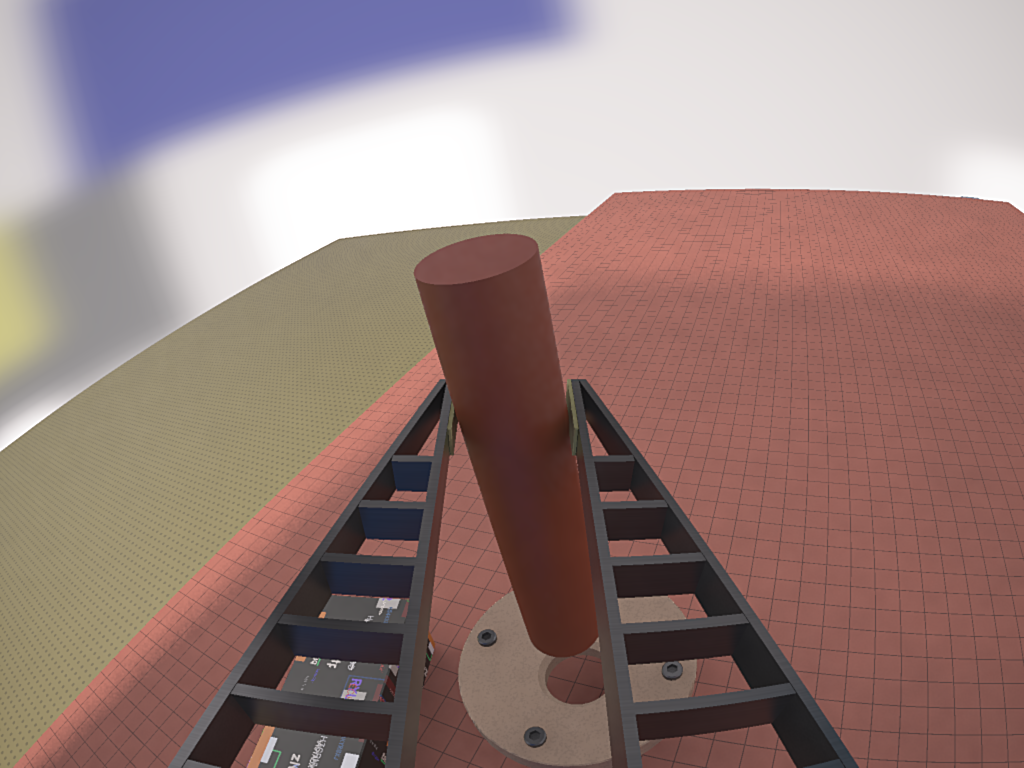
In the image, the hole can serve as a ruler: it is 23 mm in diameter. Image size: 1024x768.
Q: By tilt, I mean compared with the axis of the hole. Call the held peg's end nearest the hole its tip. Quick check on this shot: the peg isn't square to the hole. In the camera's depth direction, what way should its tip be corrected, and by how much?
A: Toward the camera, 4.1°
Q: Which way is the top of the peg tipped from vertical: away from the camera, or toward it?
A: toward
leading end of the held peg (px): (564, 625)
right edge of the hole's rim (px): (612, 664)
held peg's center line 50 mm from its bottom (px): (536, 510)
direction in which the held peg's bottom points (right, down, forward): [0.19, 0.82, 0.54]
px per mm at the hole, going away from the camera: 2.5
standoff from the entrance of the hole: 29.2 mm
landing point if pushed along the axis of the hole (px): (575, 676)
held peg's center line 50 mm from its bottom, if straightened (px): (538, 499)
